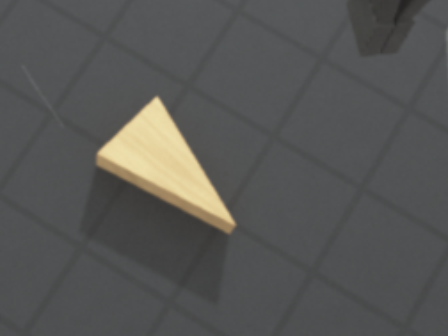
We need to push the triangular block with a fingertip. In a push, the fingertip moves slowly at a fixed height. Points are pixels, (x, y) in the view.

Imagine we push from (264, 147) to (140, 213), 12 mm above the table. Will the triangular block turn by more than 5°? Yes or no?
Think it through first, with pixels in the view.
In the view, it goes mostly left.
The center of mass is at (161, 163).
The push's line passes below the center of mass.
Pushing left, below the center of mass, turns it clockwise.
Answer: Yes
